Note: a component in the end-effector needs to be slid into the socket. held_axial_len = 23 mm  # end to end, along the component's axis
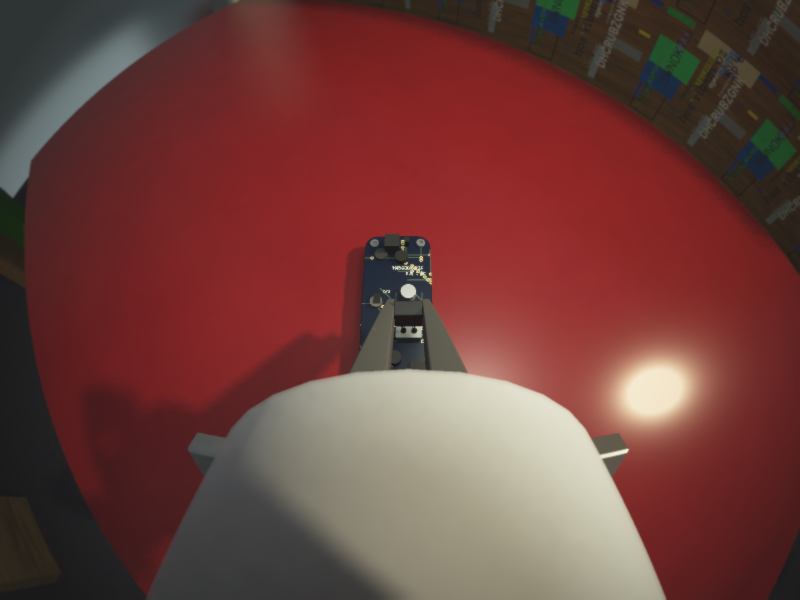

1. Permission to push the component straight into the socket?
Yes. It's lined up and straight, so guide it straight in.
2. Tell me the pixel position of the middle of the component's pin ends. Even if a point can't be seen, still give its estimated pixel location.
(408, 326)
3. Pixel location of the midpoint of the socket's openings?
(408, 330)
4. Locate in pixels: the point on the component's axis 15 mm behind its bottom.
(408, 315)
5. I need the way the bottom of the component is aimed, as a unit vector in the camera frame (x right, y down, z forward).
[0.03, 0.38, 0.93]
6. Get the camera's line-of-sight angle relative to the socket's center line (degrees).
17
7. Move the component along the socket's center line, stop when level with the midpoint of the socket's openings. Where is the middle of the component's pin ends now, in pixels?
(408, 331)
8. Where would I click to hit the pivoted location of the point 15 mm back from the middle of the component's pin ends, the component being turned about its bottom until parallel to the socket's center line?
(408, 315)
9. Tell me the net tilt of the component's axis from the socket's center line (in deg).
0
